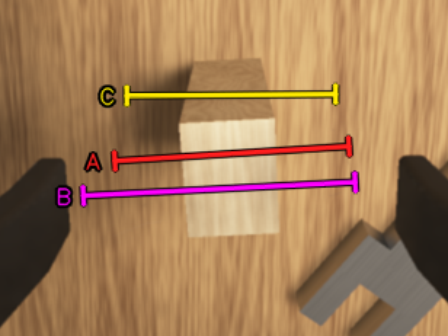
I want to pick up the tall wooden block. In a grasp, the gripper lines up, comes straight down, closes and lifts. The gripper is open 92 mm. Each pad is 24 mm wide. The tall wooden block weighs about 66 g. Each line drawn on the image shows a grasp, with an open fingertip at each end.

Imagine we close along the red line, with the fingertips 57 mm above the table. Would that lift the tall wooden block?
Yes.
